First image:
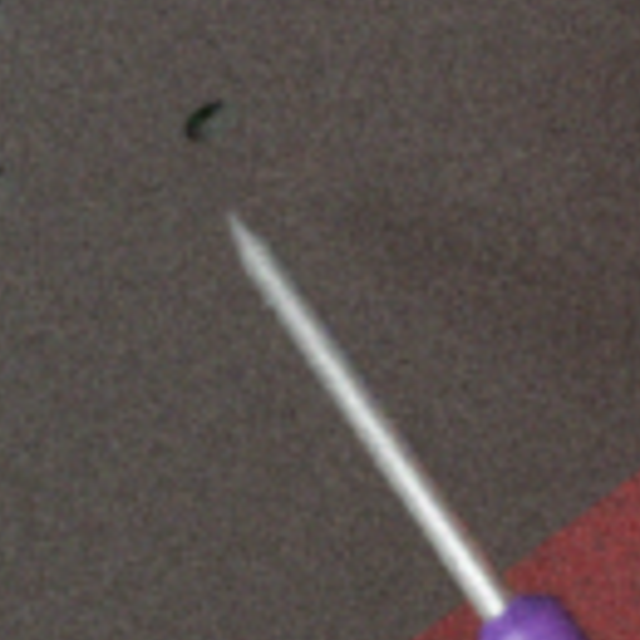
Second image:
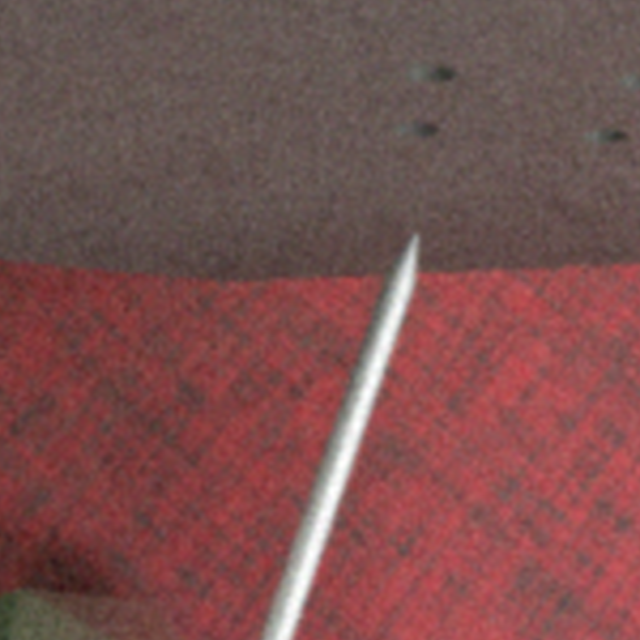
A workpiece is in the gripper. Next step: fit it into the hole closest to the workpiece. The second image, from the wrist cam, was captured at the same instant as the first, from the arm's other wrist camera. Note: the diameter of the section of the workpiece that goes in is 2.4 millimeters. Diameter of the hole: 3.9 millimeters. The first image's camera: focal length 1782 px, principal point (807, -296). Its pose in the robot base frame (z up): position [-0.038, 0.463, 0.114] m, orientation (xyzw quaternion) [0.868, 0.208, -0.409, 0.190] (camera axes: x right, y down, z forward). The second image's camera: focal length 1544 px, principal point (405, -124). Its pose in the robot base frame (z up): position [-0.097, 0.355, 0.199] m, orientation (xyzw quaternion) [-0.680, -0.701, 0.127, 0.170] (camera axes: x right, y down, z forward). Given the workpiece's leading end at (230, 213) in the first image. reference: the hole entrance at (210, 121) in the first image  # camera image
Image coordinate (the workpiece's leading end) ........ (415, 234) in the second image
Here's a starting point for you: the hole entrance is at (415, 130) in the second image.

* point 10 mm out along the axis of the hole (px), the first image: (263, 217)
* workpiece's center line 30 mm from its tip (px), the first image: (484, 584)
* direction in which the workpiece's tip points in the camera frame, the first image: [-0.64, -0.70, 0.30]
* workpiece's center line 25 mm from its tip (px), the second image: (303, 558)
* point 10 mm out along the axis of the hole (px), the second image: (413, 254)
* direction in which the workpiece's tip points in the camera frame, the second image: [0.34, -0.92, 0.20]
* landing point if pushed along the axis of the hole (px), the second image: (417, 124)
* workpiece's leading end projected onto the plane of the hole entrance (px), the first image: (185, 129)
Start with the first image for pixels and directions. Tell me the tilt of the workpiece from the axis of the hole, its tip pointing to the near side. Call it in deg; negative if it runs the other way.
21
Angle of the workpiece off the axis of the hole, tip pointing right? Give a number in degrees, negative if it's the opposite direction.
-5
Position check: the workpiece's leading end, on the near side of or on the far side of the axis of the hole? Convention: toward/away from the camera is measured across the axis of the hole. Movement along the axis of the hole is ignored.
near side
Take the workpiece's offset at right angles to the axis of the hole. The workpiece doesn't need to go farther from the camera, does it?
Yes, it does.
